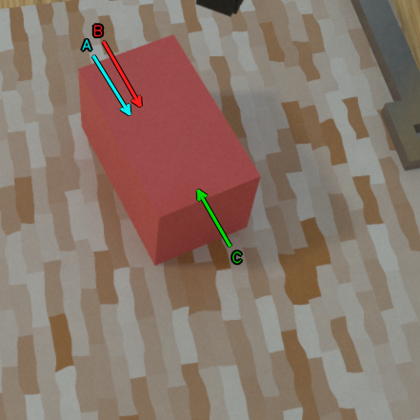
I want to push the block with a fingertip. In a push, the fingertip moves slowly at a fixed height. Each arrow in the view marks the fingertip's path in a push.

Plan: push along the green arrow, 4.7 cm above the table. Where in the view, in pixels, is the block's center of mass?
[164, 149]

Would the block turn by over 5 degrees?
No.
